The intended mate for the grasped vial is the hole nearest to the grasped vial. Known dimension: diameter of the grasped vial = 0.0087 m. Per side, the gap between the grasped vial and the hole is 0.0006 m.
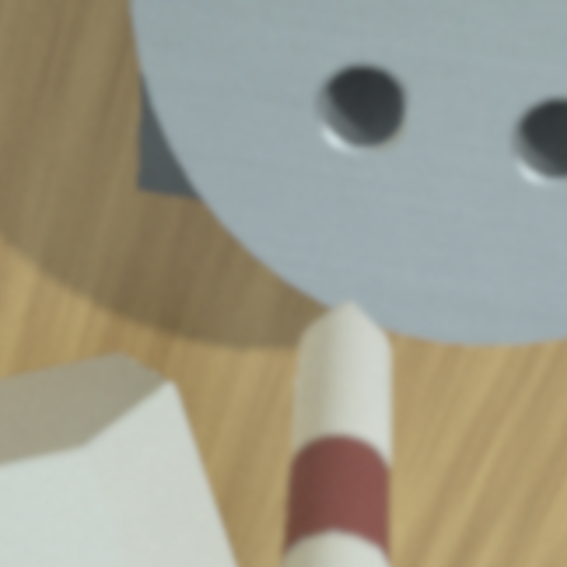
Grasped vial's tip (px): (346, 311)
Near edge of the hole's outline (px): (367, 68)
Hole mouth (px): (363, 110)
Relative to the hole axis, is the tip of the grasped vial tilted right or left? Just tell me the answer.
Left
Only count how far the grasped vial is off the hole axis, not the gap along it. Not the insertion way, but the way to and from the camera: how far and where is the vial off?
2.2 mm too far from the camera
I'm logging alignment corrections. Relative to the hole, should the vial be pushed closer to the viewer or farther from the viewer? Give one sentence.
It should be pushed closer to the viewer.
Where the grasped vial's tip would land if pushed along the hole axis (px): (364, 128)
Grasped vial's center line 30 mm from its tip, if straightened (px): (328, 494)
